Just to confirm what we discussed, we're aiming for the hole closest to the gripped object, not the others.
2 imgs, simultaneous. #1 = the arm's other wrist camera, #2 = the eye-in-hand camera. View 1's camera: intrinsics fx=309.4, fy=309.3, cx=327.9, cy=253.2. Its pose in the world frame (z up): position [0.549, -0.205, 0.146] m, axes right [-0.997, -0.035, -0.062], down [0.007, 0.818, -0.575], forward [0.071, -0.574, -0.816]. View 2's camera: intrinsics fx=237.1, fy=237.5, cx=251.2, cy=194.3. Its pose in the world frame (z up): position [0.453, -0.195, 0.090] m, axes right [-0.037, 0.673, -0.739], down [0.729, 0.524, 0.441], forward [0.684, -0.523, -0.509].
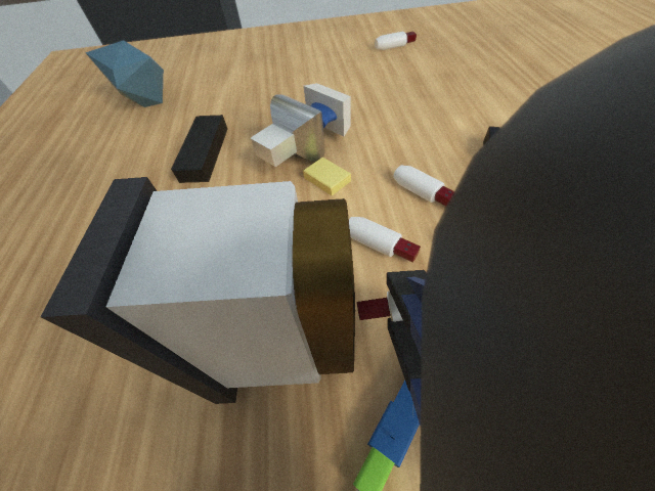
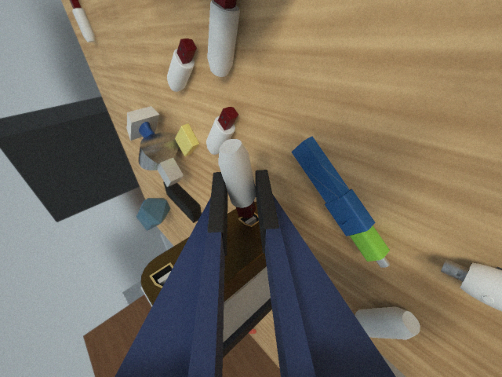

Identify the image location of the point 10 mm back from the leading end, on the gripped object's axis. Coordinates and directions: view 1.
(384, 307)

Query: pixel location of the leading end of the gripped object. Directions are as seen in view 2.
(247, 212)

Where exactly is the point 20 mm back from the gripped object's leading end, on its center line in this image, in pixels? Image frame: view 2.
(240, 186)

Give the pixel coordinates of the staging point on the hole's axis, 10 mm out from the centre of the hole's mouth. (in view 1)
(375, 314)

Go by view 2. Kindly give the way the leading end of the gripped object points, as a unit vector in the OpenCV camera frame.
[0.15, 0.67, 0.73]

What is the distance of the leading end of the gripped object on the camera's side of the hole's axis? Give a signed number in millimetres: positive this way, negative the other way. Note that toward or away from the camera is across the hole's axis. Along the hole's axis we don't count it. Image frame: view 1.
-0.6

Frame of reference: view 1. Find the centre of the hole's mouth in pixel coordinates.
(349, 315)

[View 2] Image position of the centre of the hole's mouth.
(250, 219)

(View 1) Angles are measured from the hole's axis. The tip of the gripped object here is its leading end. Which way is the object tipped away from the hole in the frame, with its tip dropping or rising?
dropping

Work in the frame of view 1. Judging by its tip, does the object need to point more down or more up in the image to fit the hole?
up

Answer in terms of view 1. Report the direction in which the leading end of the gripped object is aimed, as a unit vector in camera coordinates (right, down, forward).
[-0.97, 0.17, 0.18]

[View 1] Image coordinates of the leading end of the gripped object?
(359, 310)

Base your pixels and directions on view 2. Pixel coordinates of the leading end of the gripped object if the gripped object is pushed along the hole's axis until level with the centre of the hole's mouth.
(248, 217)

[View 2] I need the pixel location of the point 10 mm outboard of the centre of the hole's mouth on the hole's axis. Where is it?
(250, 205)

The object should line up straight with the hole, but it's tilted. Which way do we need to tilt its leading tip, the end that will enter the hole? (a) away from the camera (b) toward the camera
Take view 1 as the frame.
b

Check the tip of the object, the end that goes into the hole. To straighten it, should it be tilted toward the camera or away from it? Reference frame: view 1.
Toward the camera

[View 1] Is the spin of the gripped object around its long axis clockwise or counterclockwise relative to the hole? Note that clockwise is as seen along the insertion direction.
counterclockwise

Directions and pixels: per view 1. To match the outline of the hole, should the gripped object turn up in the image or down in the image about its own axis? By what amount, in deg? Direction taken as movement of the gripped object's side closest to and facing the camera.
26 degrees up

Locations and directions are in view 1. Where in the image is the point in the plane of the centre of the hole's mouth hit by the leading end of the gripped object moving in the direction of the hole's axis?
(349, 311)

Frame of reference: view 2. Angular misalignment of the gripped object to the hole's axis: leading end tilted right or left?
right

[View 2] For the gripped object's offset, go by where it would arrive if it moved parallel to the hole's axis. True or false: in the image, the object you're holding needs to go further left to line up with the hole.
False

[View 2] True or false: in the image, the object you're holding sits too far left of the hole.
True
